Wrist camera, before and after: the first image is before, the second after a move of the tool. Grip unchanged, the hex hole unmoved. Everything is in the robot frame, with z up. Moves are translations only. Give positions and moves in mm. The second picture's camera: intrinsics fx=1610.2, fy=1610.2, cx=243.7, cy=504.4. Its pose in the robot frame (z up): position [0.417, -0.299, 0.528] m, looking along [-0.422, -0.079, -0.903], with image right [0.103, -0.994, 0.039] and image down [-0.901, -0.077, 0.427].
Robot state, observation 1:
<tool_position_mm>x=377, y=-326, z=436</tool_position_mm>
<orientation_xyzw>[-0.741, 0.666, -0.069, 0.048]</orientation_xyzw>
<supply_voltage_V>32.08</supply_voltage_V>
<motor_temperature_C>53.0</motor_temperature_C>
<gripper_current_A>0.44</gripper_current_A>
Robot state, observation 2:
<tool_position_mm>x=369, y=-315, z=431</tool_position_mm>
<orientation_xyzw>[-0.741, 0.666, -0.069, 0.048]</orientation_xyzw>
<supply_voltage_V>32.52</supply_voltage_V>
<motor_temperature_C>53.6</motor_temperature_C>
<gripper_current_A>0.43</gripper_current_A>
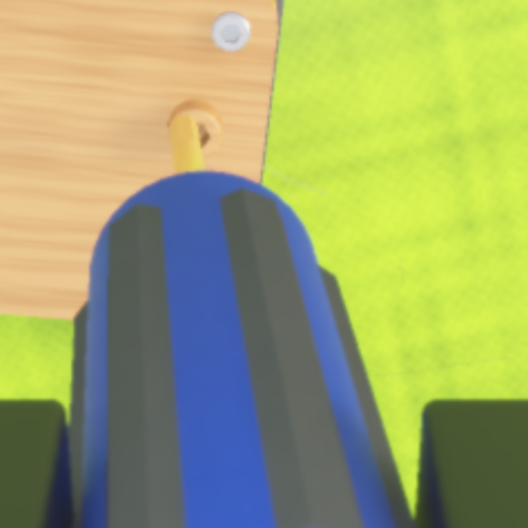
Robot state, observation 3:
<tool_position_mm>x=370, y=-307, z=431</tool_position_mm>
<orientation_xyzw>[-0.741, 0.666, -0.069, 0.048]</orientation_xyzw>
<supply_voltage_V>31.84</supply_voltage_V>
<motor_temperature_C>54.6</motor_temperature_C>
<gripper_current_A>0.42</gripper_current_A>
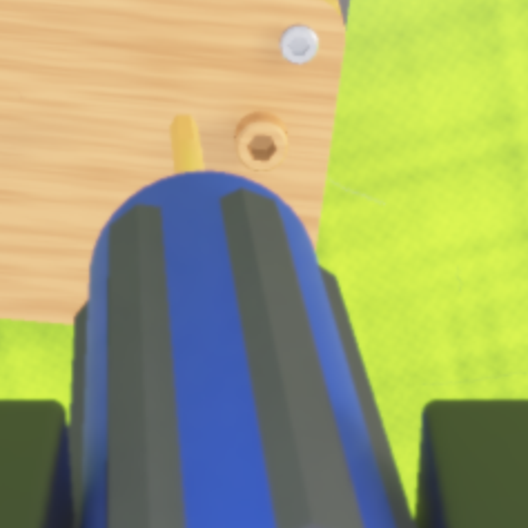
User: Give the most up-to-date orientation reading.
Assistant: [-0.741, 0.666, -0.069, 0.048]

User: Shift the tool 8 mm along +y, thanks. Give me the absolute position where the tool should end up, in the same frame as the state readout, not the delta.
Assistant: x=370, y=-299, z=431

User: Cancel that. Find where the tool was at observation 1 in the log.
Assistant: x=377, y=-326, z=436
